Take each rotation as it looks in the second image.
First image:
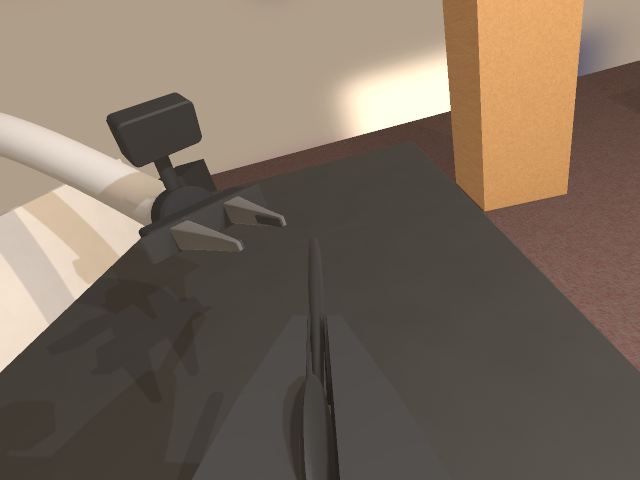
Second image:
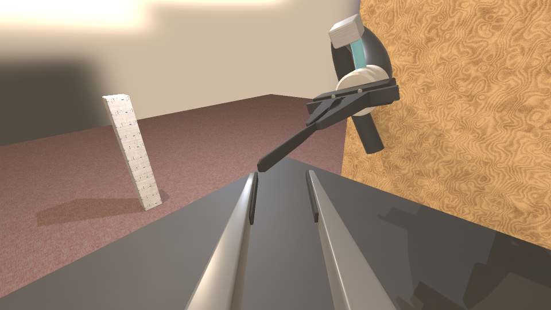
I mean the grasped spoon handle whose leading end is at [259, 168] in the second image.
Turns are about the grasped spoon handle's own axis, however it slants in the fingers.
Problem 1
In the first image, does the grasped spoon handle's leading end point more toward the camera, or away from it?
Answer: Away
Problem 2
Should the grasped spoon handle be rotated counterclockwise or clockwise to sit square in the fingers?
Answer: Counterclockwise
